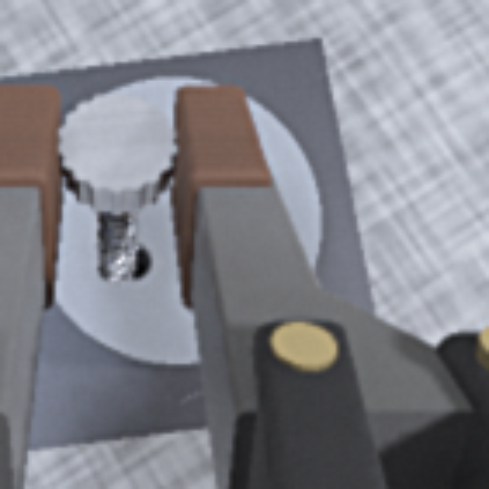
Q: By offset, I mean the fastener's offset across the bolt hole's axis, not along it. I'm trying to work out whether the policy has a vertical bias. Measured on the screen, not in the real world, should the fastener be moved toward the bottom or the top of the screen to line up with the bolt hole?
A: Top
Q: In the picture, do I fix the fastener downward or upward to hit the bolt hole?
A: Fix it upward in the picture.
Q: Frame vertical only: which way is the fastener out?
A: Toward the bottom
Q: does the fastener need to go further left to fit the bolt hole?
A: no
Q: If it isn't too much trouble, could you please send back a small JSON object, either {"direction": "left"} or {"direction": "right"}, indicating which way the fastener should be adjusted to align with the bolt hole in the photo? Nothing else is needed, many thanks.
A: {"direction": "right"}
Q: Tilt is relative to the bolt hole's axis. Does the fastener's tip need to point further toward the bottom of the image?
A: No
